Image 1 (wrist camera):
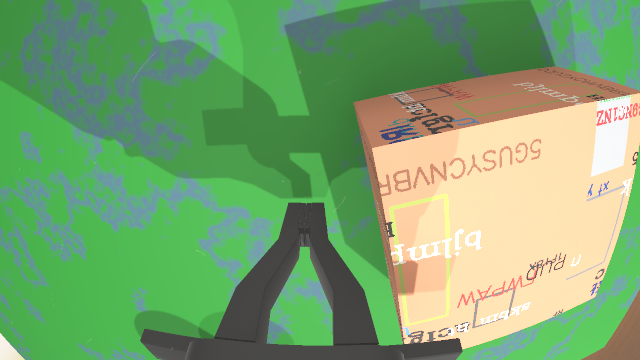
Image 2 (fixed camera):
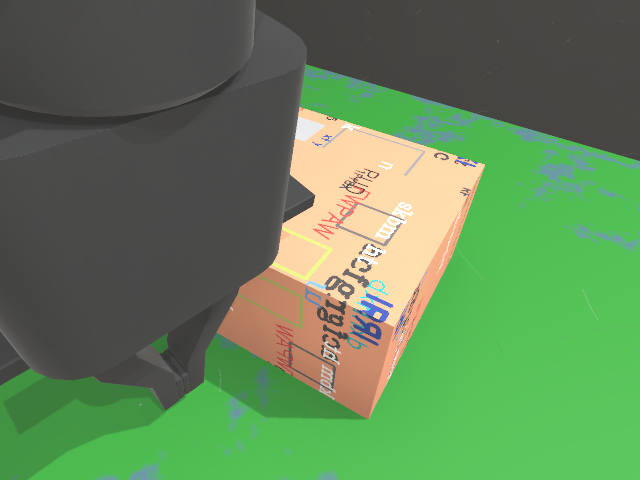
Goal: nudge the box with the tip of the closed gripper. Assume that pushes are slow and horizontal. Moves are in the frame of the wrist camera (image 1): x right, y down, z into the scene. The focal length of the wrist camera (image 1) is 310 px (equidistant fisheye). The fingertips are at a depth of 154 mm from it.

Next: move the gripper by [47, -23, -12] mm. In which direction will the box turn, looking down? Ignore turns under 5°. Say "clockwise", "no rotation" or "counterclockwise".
clockwise

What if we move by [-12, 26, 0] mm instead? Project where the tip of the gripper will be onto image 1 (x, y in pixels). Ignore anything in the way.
[283, 263]
